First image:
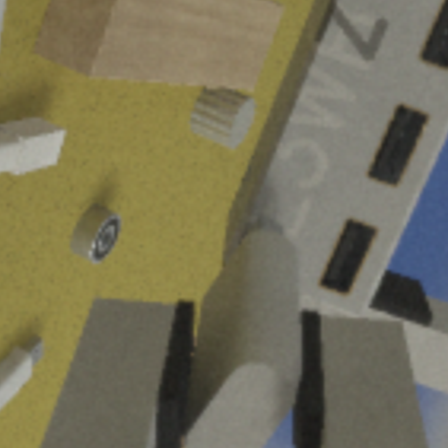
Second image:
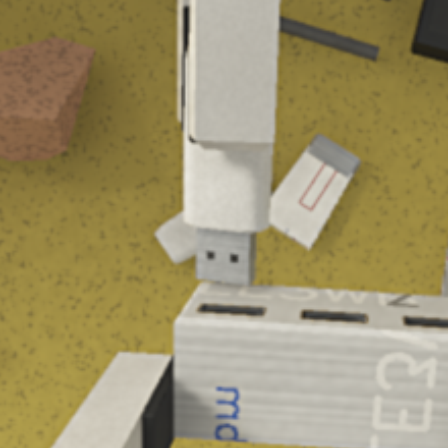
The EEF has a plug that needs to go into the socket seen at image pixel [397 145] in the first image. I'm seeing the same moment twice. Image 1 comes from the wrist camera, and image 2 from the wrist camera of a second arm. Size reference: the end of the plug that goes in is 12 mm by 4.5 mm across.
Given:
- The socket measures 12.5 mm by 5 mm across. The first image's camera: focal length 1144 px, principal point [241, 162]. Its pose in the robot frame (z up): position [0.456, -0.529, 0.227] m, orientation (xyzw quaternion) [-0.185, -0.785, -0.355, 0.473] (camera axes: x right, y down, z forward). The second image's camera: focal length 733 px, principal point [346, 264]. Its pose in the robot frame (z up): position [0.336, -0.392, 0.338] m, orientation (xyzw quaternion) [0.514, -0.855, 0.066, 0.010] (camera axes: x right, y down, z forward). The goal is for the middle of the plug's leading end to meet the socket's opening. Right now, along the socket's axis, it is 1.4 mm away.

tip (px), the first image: [252, 248]
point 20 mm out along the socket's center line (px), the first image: [410, 191]
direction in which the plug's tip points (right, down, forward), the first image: [0.04, -0.33, 0.94]
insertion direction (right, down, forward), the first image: [0.04, -0.33, 0.94]
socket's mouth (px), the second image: [334, 316]
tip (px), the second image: [225, 279]
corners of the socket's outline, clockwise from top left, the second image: [303, 310], [365, 314], [366, 323], [301, 318]
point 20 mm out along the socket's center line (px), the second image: [340, 216]
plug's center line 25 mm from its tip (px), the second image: [228, 163]
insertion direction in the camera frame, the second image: [-0.07, 0.96, 0.27]
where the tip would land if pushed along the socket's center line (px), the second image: [225, 286]
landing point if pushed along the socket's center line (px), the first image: [252, 245]
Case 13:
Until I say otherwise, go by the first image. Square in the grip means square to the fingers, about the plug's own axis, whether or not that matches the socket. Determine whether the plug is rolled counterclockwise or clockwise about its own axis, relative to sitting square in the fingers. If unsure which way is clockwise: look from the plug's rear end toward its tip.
clockwise
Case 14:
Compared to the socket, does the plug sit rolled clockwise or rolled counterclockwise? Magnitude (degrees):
clockwise, 12°
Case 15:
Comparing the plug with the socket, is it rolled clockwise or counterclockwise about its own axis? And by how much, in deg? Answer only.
clockwise, 12°
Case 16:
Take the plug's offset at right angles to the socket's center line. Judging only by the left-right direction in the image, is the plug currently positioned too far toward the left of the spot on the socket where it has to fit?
Yes
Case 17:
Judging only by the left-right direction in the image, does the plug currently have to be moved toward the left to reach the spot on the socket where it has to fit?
No
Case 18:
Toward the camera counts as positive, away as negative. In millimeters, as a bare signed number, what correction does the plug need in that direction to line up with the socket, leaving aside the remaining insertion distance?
14.7
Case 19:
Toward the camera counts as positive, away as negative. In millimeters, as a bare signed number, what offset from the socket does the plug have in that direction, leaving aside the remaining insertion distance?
-14.7
